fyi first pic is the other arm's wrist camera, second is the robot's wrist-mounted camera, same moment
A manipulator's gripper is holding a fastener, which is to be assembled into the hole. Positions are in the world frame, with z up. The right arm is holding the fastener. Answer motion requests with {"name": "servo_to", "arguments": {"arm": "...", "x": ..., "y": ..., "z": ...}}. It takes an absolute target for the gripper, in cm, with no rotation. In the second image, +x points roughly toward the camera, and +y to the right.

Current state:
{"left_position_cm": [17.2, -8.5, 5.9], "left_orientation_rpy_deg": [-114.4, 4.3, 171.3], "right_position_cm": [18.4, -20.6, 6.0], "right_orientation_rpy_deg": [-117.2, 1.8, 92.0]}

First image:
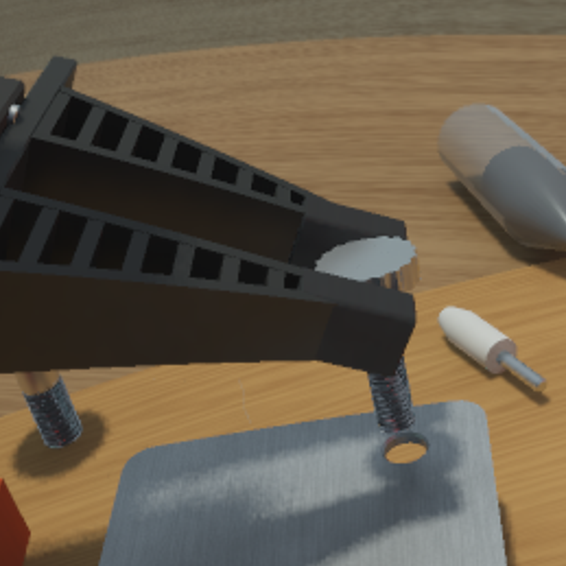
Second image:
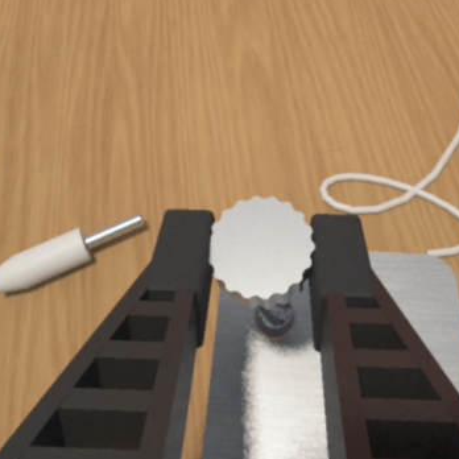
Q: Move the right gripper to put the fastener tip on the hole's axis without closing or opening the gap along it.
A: {"name": "servo_to", "arguments": {"arm": "right", "x": 18.3, "y": -20.6, "z": 6.0}}

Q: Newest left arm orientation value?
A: [-114.4, 4.3, 171.3]

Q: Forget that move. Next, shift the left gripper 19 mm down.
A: {"name": "servo_to", "arguments": {"arm": "left", "x": 17.2, "y": -8.5, "z": 4.0}}
